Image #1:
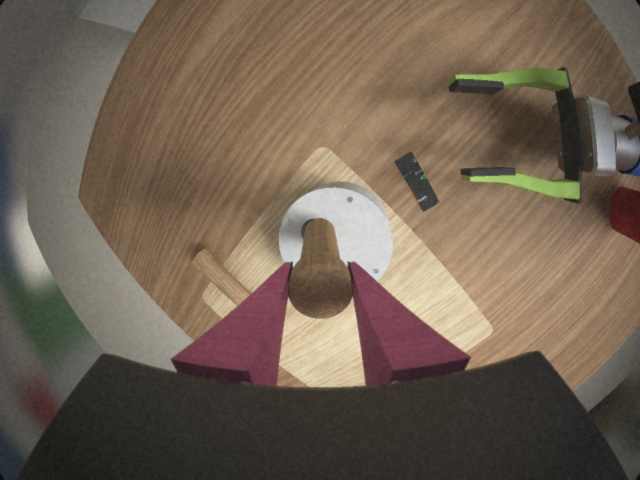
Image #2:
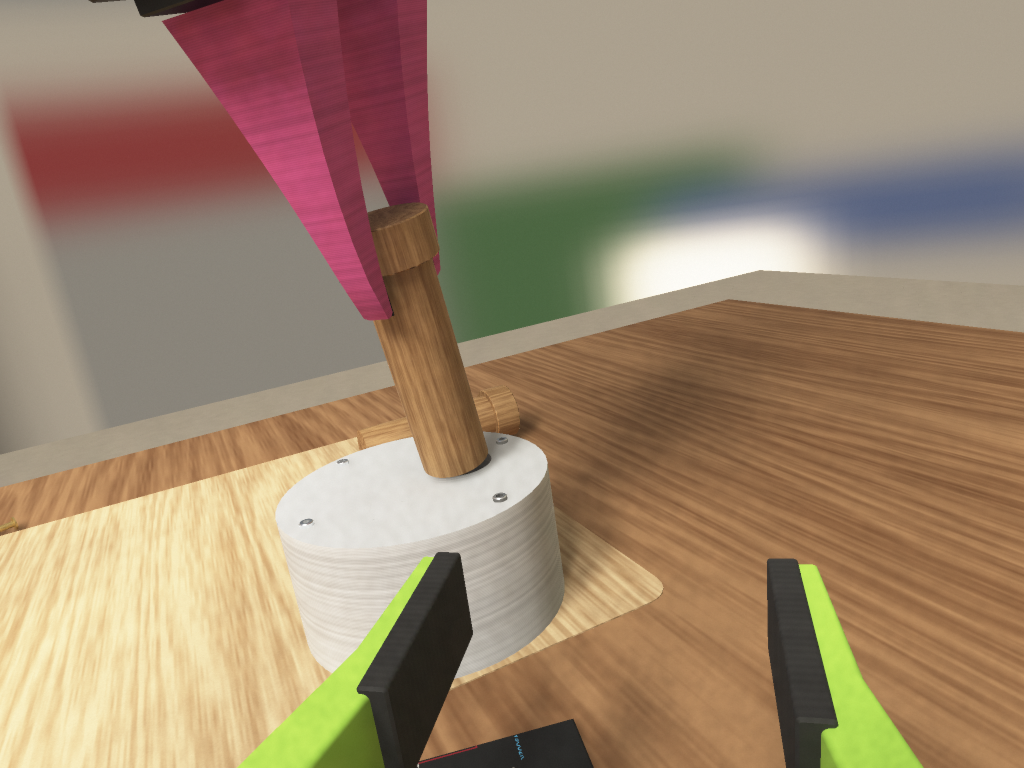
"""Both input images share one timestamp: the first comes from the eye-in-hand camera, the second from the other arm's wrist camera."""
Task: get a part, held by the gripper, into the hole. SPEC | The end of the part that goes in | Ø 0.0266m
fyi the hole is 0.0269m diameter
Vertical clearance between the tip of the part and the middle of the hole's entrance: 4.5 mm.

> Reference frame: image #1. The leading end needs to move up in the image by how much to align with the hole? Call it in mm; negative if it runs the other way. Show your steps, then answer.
Leading end at [320, 232], hole at [315, 233]
Gap along the axis ≈ 4.5 mm
Pushed straight in, it lands at [321, 231]
Its miss has a component of 2.3 px up in the image
Scale that way ≈ 1.06 px/mm
Offset = 2.3 / 1.06 = 2.2 mm
=> -2.2
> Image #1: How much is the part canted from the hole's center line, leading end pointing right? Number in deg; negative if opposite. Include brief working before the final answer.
Leading end at [320, 232]
50 mm back along its center line: [320, 255]
If it were straight, that would be at [305, 254]
The difference has a component of 14.4 px right
At about 1.42 px/mm, that's 14.4 / 1.42 = 10.1 mm
Its tail end leans asin(10.1 / 50) = 12° that way, so its leading end points left
=> -12
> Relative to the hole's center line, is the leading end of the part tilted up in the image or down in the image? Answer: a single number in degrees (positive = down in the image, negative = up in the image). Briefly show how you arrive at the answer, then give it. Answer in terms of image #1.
Leading end at [320, 232]
50 mm back along its center line: [320, 255]
If it were straight, that would be at [305, 254]
The difference has a component of 0.7 px down in the image
At about 1.33 px/mm, that's 0.7 / 1.33 = 0.5 mm
Its tail end leans asin(0.5 / 50) = 1° that way, so its leading end points up in the image
=> -1
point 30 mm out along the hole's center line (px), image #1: [307, 244]
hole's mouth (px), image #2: [458, 463]
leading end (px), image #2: [455, 458]
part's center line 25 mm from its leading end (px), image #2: [438, 404]
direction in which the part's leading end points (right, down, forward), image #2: [0.23, 0.87, 0.44]
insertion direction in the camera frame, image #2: [0.14, 0.95, 0.27]
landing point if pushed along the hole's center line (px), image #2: [457, 468]
